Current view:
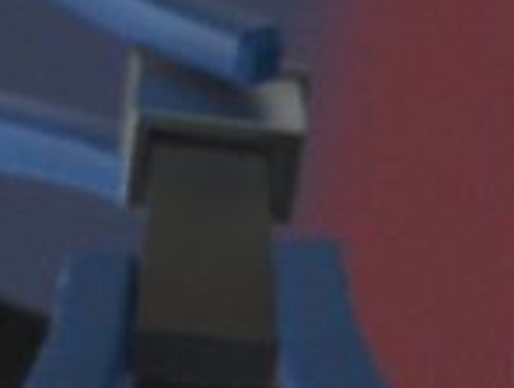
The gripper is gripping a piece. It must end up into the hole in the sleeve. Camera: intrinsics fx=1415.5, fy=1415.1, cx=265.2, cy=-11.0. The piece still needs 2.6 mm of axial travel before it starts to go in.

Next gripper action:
It's lined up and straight, so push it straight in.

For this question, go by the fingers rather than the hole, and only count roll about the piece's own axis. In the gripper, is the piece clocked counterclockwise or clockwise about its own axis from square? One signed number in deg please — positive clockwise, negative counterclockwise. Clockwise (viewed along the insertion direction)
12

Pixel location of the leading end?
(206, 170)

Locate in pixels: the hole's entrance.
(212, 169)

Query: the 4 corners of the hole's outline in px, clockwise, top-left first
(147, 127), (286, 144), (276, 210), (138, 194)

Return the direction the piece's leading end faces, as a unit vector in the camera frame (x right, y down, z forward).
[-0.03, -0.28, 0.96]

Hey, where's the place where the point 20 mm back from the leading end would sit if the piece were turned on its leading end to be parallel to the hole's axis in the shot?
(205, 238)

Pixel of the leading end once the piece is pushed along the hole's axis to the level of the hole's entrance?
(207, 162)
